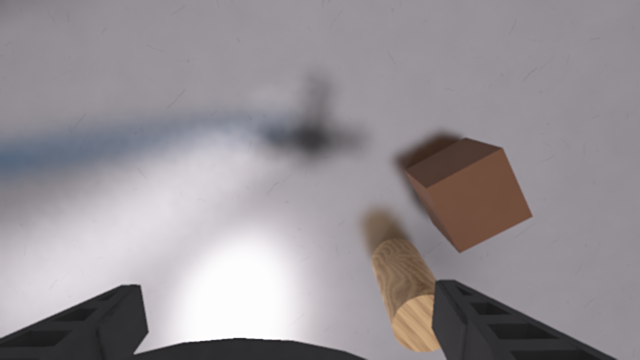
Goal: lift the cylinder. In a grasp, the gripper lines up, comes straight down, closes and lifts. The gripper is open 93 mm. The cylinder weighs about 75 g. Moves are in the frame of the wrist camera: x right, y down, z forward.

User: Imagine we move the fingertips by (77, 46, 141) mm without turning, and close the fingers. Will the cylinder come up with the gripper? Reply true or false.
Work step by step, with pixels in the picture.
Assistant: Open fingertips: (347, 295) and (469, 294)
Their height above the table: 49 mm
Way in: clear.
The fingers overlap it by 35 mm from their tips.
Width at the pads: 42 mm
Once gripped, the pads press on it head-on.
Weight: about 75 g
Center of mass: (408, 287), 3 mm horizontally from the middle of where it's gripped
The pads can hold that.
Answer: true

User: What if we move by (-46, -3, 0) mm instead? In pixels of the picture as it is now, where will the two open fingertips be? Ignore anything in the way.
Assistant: (4, 300) and (292, 296)

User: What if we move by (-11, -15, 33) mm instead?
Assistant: (161, 242) and (381, 238)
